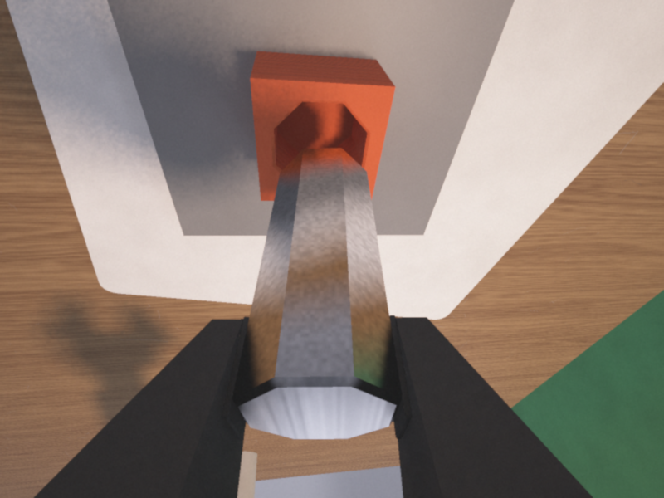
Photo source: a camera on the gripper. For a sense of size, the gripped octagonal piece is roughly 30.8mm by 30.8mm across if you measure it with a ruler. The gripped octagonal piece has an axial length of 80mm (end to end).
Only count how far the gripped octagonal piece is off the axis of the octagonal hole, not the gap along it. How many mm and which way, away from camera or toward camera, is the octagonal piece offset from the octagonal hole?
6.1 mm away from the camera.
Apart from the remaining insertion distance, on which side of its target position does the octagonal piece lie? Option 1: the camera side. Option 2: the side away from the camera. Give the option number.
2
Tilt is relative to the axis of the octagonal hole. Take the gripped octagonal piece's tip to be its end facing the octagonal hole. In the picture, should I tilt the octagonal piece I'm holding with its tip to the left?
Yes
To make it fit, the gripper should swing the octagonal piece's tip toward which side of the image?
Left
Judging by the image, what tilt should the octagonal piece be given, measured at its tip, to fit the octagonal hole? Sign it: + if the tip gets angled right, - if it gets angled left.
-5°
